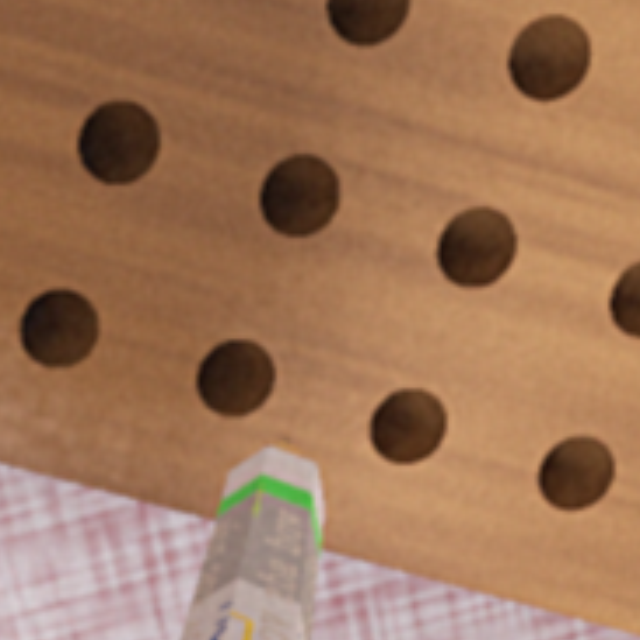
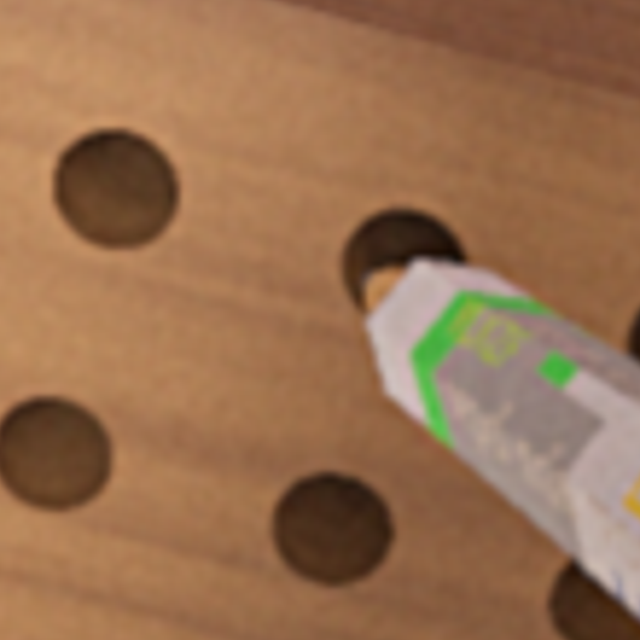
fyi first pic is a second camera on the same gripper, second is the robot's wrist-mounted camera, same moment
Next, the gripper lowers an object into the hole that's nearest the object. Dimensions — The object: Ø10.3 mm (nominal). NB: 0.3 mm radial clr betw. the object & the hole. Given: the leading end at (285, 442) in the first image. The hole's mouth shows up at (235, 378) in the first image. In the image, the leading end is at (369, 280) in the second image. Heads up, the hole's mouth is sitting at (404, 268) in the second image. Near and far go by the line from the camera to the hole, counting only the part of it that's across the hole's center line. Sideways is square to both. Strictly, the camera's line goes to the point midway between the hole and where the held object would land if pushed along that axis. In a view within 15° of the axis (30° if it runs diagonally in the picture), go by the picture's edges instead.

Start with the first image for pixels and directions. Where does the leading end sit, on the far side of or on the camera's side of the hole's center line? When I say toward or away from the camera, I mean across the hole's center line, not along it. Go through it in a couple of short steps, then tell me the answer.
The first image: leading end at (285, 442), hole at (235, 378)
The second image: leading end at (369, 280), hole at (404, 268)
Let g be the gap along the axis, d the offset away from the first image's camera, and s the offset downward in the first image
s ≈ 4.5 mm
In the first image it looks 8.5 mm out along the axis: 0.41 g + 0.91 d - 0.03 s = 8.5
In the second image it looks 1.7 mm out along the axis: 0.4 g - 0.12 d - 0.91 s = 1.7
Solving: g = 15.3 mm, d = 2.6 mm
=> far side
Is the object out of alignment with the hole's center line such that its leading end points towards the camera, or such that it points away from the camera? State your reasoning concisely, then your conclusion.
Leading end at (285, 442)
30 mm back along its center line: (265, 546)
If it were straight, that would be at (422, 515)
The difference has a component of 99.5 px towards the camera
At about 9.73 px/mm, that's 99.5 / 9.73 = 10.2 mm
Its back end leans asin(10.2 / 30) = 20° that way, so its leading end points away from the camera
=> away
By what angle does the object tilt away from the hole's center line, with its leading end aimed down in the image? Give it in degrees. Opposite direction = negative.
-19
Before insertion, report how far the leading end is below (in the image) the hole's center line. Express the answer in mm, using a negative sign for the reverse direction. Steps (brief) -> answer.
Leading end at (285, 442), hole at (235, 378)
Gap along the axis ≈ 15.0 mm
Pushed straight in, it lands at (237, 416)
Its miss has a component of 33.7 px down in the image
Scale that way ≈ 7.54 px/mm
Offset = 33.7 / 7.54 = 4.5 mm
=> 4.5
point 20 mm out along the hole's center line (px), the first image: (303, 408)
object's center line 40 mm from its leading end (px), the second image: (590, 443)
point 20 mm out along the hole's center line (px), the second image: (368, 375)
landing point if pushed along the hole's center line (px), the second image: (396, 209)
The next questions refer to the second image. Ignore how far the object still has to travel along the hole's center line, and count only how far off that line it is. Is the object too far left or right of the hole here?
left
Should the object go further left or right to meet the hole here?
right
